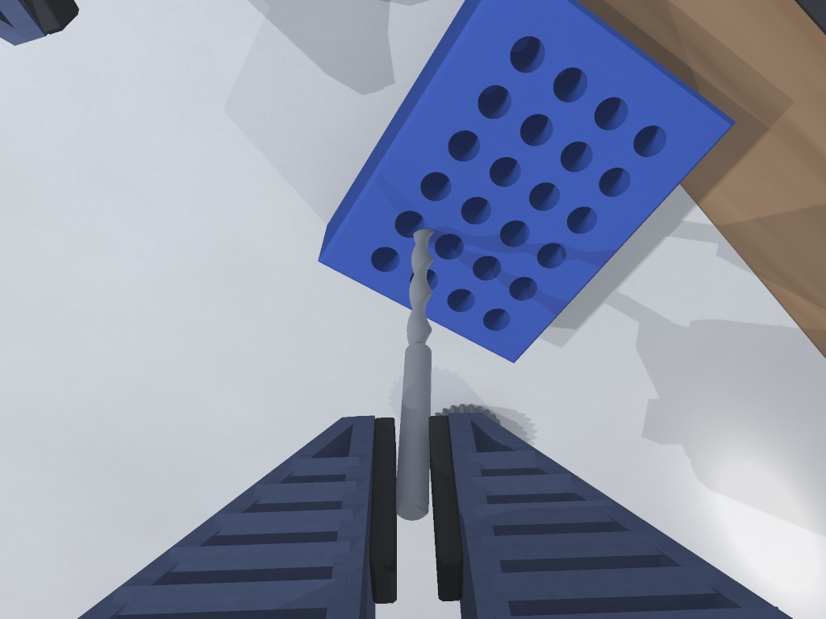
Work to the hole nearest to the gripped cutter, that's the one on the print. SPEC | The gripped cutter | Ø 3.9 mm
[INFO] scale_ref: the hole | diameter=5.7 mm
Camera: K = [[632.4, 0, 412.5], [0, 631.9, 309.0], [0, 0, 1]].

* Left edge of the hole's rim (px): (394, 224)
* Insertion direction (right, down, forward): [0.00, -0.56, 0.83]
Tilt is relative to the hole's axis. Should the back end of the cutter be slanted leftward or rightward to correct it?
It should be slanted rightward.
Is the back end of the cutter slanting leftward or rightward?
It slants leftward.
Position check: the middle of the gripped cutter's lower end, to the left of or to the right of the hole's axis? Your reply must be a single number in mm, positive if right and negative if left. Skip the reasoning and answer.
2.6
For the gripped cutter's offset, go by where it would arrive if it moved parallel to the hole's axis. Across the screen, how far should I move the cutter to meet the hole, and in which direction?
2.6 mm to the left
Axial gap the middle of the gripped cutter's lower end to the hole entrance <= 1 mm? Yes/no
Yes
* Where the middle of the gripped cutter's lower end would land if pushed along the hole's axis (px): (423, 232)
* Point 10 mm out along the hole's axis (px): (409, 250)
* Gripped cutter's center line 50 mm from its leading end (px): (414, 436)
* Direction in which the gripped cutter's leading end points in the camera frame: [0.04, -0.61, 0.79]
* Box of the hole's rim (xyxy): [394, 210, 424, 237]
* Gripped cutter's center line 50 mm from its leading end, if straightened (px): (428, 418)
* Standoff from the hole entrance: 0.3 mm
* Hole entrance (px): (409, 224)
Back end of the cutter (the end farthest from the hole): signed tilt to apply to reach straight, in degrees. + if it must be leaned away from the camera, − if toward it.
-4°
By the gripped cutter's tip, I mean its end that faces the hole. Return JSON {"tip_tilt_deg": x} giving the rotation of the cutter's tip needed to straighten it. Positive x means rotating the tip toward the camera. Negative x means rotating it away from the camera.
{"tip_tilt_deg": -4}
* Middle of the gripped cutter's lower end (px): (423, 233)
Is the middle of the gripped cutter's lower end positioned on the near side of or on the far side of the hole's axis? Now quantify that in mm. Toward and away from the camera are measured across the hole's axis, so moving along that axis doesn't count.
Far side, 1.7 mm
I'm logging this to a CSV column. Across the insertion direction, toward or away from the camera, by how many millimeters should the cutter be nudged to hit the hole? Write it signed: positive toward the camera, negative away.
1.7
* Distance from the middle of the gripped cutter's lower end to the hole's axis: 3.1 mm
